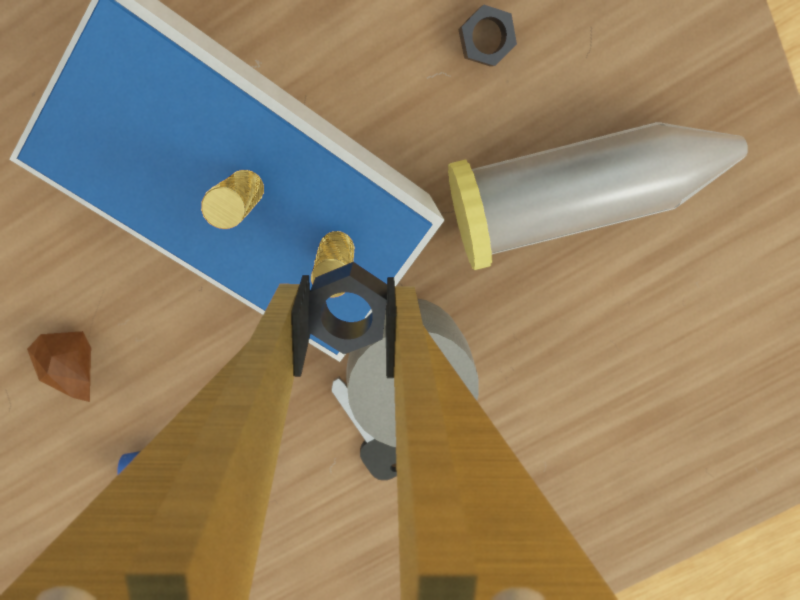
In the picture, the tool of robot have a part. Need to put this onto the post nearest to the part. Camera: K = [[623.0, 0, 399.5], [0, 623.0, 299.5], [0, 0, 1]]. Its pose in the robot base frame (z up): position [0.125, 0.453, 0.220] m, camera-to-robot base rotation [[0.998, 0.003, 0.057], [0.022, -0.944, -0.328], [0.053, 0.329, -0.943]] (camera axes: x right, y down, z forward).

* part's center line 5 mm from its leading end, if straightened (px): (350, 307)
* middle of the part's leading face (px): (350, 299)

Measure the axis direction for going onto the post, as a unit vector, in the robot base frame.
[0.00, 0.00, -1.00]
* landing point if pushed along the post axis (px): (351, 284)
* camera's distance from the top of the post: 14.9 cm
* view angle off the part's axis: 25°

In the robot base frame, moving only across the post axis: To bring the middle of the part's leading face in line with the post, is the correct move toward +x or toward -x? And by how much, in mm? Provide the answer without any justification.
4.7 mm -x
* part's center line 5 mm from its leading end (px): (348, 309)
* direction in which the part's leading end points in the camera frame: [0.03, -0.41, 0.91]

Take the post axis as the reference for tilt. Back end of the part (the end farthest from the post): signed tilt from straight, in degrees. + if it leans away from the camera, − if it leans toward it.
6°

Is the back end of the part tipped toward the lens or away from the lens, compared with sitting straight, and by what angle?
Away from the lens, 6°

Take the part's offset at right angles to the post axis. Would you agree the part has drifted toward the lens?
No

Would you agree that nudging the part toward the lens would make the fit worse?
No
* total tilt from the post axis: 7°
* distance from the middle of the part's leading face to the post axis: 4.9 mm
